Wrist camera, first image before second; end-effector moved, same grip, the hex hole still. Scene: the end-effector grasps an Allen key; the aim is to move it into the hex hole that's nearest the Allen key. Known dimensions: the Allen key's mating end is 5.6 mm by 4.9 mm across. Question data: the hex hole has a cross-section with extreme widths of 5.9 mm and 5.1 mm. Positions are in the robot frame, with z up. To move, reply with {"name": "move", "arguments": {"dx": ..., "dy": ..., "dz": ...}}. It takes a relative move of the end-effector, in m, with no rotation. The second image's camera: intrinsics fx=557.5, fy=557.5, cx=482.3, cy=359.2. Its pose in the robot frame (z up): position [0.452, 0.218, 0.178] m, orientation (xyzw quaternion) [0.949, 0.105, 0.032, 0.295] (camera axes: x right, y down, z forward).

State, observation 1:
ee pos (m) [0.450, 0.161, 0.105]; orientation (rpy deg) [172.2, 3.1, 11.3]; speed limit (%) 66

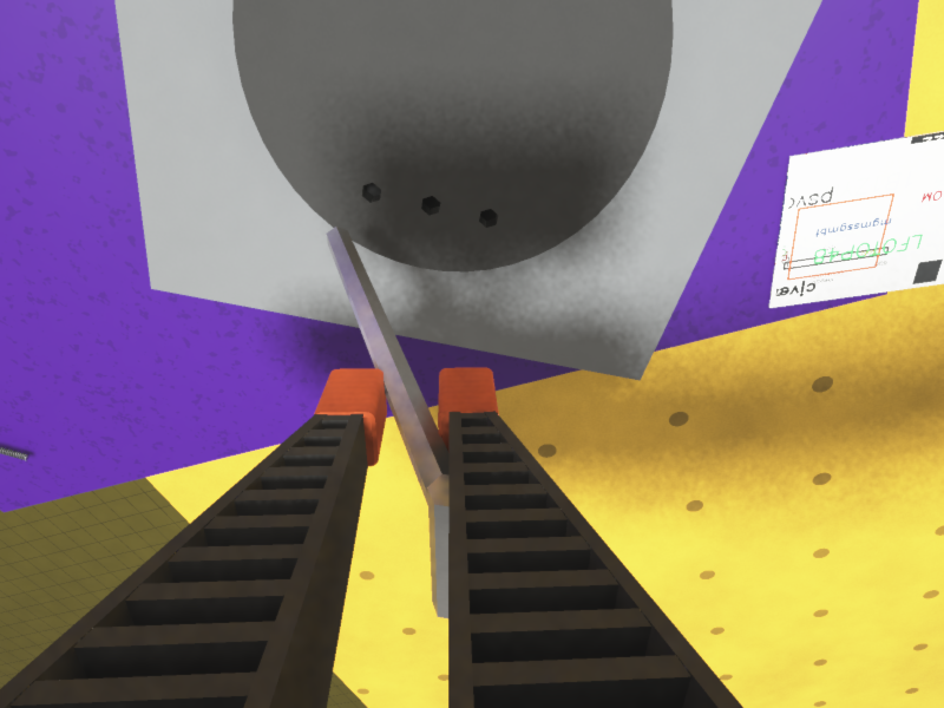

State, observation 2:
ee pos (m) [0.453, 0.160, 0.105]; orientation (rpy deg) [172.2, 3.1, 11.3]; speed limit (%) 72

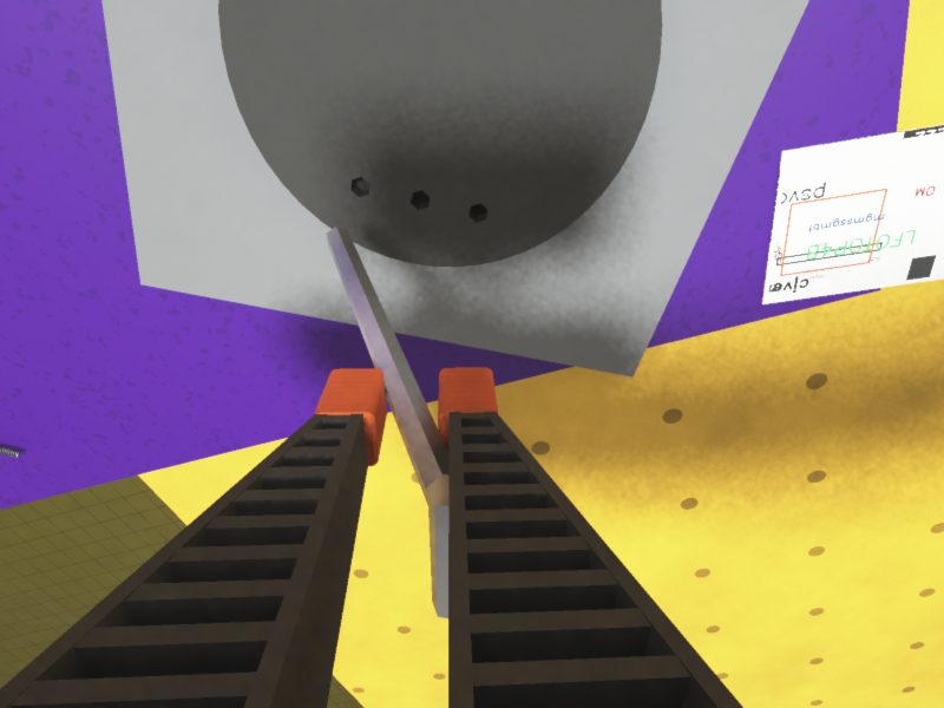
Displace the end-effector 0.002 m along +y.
{"name": "move", "arguments": {"dx": 0.000, "dy": 0.002, "dz": 0.000}}
